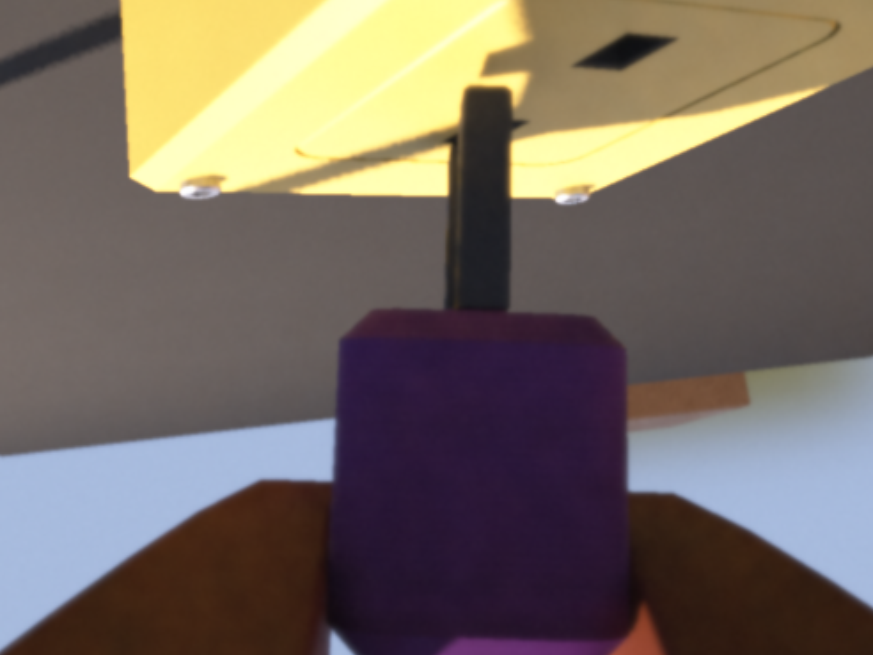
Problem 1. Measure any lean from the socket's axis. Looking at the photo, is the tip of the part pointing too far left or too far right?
It's pointing too far right.
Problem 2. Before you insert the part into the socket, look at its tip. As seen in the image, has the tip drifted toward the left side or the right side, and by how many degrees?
The right side, 9 degrees
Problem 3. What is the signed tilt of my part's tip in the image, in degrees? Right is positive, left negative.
9°
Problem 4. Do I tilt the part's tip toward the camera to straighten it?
No.
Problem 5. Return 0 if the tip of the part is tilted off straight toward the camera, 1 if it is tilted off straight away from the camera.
0
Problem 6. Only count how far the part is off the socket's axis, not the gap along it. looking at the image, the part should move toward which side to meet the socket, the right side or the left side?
the right side
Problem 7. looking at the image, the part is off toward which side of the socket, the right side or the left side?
the left side
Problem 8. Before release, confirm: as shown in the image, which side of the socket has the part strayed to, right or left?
Left
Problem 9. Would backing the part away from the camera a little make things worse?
Yes
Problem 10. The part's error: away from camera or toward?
Away from the camera.
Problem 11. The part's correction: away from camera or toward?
Toward the camera.
